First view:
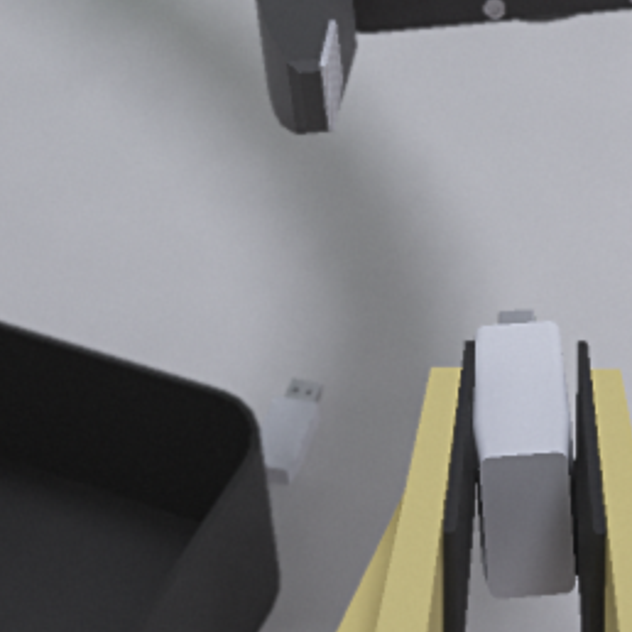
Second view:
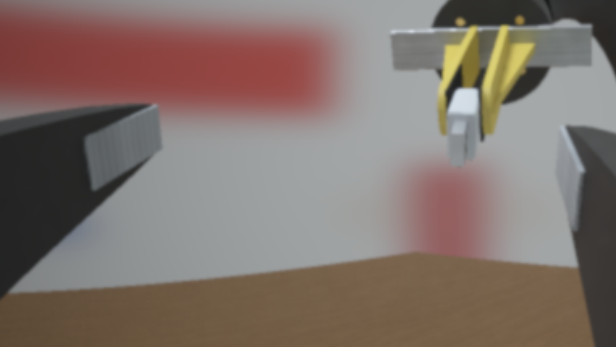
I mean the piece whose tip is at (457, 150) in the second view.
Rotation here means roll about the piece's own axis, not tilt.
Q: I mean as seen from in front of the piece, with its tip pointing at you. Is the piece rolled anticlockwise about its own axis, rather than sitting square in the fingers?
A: No

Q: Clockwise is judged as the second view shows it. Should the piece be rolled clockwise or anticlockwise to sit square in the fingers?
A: Anticlockwise
